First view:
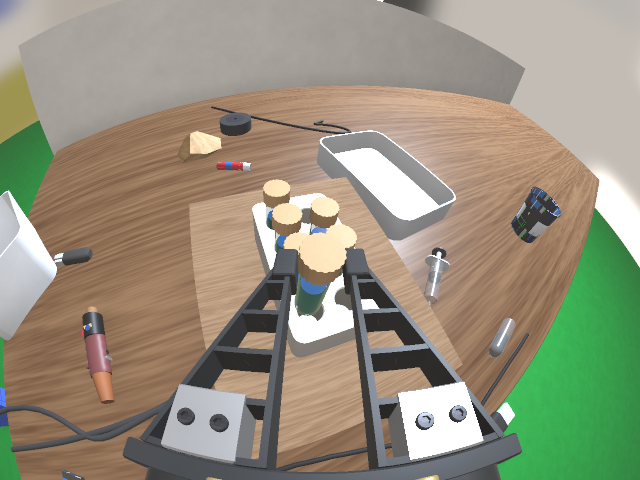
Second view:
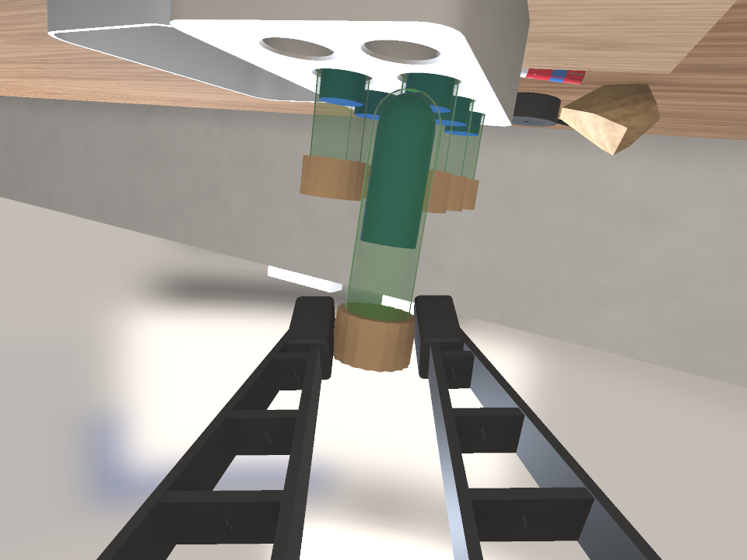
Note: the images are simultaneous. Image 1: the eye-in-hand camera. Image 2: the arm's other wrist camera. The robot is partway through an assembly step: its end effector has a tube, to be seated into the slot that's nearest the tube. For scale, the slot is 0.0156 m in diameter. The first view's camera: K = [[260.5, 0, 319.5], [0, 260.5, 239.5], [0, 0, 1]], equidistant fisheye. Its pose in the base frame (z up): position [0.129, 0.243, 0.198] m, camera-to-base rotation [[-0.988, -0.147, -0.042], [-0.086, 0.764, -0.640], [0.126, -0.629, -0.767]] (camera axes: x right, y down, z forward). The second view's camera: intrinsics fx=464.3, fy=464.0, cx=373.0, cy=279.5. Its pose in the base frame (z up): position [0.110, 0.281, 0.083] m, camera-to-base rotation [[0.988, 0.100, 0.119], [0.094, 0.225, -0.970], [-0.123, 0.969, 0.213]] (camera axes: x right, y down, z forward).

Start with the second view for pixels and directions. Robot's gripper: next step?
Tilt the tube's tail end 4° away from the camera, pivoting on its leading end. Move the tube 3.1 mm left and 1.3 mm away from the camera. Then slide it straight in.
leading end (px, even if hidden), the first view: (306, 307)
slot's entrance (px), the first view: (310, 310)
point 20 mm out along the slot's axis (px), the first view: (314, 294)
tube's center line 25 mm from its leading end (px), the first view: (311, 288)
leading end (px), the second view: (412, 90)
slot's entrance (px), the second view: (401, 53)
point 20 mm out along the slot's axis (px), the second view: (389, 153)
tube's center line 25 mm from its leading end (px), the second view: (392, 212)
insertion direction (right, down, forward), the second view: [0.12, -0.97, -0.21]
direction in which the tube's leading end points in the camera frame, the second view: [0.15, -0.98, -0.15]
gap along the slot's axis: 7.0 mm
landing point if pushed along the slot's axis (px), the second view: (417, 53)
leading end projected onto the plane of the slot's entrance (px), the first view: (305, 312)

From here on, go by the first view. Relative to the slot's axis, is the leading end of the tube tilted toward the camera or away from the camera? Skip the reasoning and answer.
away

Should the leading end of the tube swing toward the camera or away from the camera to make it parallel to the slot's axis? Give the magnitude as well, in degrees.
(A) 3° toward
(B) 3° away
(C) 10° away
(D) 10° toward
A
